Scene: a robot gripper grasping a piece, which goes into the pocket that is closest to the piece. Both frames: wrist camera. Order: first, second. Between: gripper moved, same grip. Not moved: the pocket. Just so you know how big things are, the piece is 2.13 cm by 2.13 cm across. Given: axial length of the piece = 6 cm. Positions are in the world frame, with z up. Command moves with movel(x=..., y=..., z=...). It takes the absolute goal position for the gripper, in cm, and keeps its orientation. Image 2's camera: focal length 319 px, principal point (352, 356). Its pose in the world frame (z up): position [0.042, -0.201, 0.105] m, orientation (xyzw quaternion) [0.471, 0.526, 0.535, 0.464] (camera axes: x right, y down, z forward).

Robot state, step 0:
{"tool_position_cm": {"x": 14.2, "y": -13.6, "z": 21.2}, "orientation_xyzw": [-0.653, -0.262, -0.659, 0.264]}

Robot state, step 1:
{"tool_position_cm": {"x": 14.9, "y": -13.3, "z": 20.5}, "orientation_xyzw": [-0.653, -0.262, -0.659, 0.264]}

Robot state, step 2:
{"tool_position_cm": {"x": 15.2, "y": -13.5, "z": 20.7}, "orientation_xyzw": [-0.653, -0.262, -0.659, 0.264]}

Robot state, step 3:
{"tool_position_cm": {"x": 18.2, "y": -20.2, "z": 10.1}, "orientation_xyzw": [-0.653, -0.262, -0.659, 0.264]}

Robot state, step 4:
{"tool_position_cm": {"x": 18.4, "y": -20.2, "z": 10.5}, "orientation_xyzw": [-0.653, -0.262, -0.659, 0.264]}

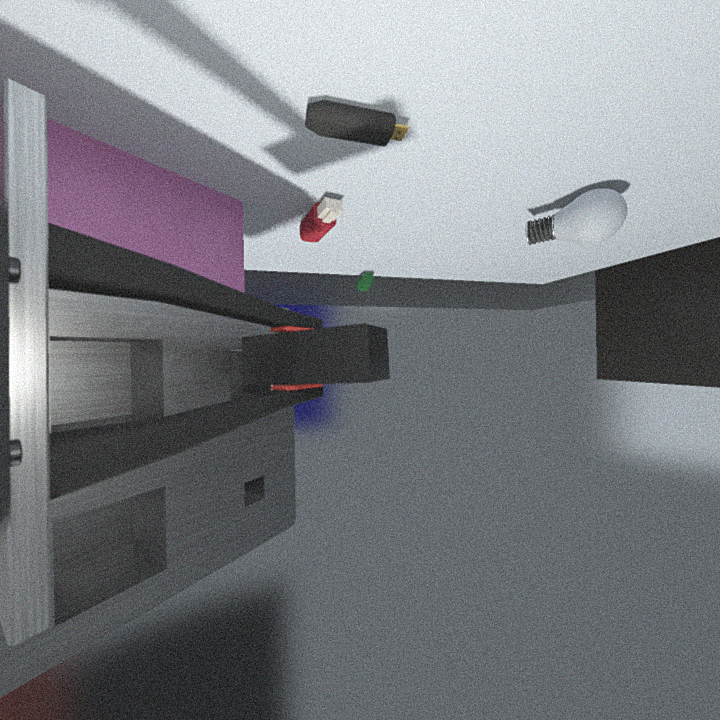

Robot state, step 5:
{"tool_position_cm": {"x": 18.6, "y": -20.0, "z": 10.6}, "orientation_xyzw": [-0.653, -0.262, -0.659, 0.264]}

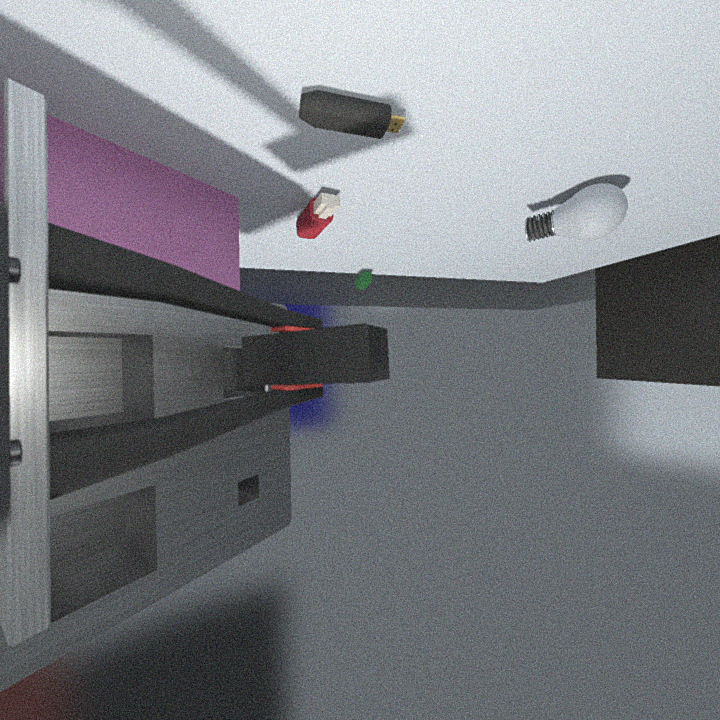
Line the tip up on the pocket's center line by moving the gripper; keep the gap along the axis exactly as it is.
movel(x=18.6, y=-20.0, z=11.1)
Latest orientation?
[-0.653, -0.262, -0.659, 0.264]
